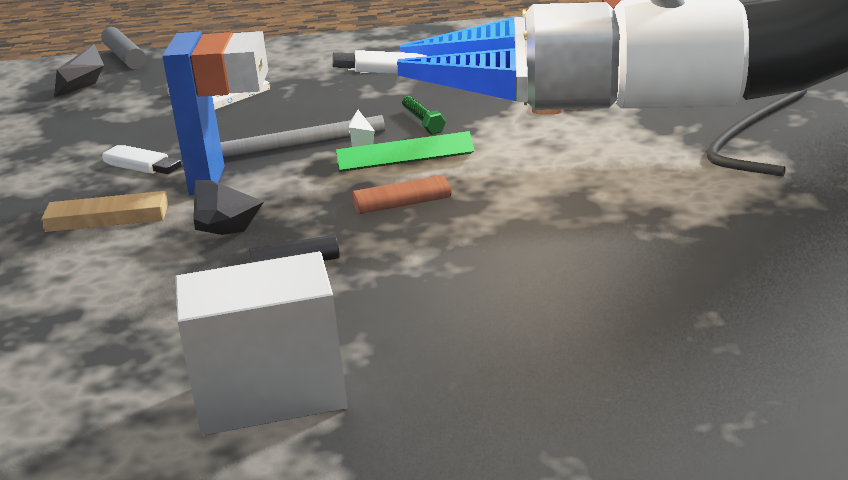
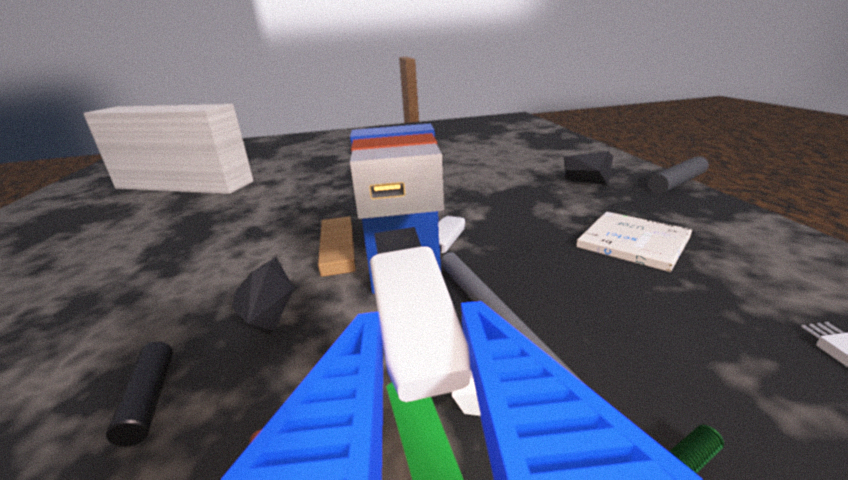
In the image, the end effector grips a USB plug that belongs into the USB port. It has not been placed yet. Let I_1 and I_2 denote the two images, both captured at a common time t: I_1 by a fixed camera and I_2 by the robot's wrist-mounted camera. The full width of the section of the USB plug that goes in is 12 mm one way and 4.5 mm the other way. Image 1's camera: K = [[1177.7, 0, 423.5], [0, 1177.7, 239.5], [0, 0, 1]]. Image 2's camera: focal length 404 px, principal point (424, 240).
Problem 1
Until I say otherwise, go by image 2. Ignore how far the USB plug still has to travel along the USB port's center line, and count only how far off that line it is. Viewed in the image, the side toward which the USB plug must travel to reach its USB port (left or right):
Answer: Left
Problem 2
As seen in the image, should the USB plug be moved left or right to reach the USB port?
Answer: Left
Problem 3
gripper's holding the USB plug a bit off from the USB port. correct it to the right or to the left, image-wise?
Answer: to the left
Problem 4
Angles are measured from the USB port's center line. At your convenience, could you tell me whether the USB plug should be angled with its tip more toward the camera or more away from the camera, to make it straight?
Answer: Away
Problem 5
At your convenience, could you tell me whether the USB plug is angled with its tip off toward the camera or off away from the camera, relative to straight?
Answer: Toward
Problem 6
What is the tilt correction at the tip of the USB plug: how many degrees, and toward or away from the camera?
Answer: 9° away from the camera
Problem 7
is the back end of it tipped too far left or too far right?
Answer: right
